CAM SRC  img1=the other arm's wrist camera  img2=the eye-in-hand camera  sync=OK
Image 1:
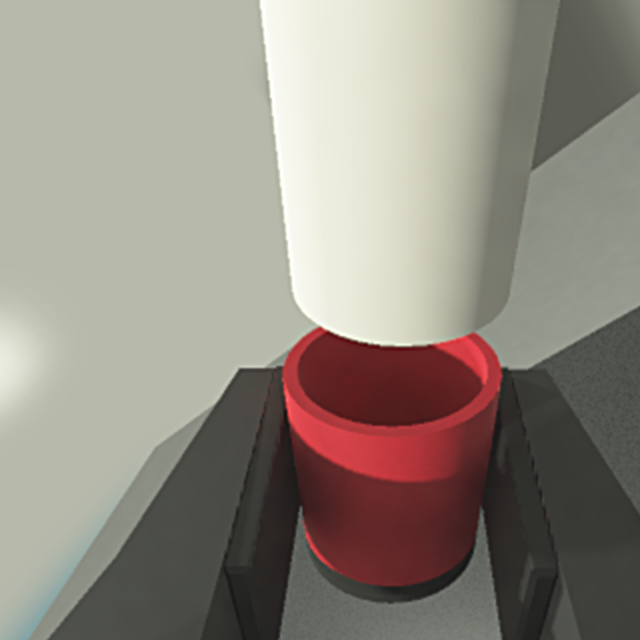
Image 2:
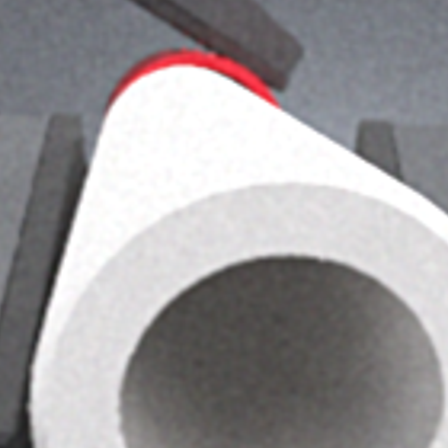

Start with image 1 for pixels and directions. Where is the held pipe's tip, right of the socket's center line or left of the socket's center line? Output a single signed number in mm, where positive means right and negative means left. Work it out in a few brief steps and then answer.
Tip at [401, 282], socket at [392, 365]
Gap along the axis ≈ 11.2 mm
Pushed straight in, it lands at [399, 382]
Its miss has a component of 7.7 px right
Scale that way ≈ 9.46 px/mm
Offset = 7.7 / 9.46 = 0.8 mm
Final answer: 0.8
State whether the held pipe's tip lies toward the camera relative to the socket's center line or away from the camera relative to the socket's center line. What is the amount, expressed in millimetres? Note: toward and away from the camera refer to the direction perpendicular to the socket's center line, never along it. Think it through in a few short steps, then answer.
Tip at [401, 282], socket at [392, 365]
Gap along the axis ≈ 11.2 mm
Pushed straight in, it lands at [399, 382]
Its miss has a component of 16.7 px toward the camera
Scale that way ≈ 5.53 px/mm
Offset = 16.7 / 5.53 = 3.0 mm
Final answer: 3.0 mm toward
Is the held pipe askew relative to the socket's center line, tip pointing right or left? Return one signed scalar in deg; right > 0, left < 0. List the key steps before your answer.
Tip at [401, 282]
10 mm back along its center line: [404, 168]
If it were straight, that would be at [403, 166]
The difference has a component of 1.2 px right
At about 12.5 px/mm, that's 1.2 / 12.5 = 0.1 mm
Its back end leans asin(0.1 / 10) = 1° that way, so its tip points left
Final answer: -1
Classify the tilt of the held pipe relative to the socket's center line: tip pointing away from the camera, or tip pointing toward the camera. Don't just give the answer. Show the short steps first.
If it were straight, the held pipe would be seen about 63° from end-on
It's seen about 60° from end-on
Its back end leans 63 - 60 = 3° toward the camera, so its tip points away from the camera
Final answer: away
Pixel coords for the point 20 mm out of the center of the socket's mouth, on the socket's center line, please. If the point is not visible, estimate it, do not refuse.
[393, 168]
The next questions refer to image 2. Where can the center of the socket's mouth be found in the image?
[198, 149]
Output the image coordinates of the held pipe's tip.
[183, 154]
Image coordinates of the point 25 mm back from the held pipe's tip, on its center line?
[195, 186]
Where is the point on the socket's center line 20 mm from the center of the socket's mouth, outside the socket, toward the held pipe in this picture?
[217, 173]
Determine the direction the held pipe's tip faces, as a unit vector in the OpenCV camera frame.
[-0.06, -0.28, 0.96]
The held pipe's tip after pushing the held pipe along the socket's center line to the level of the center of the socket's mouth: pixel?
[175, 142]
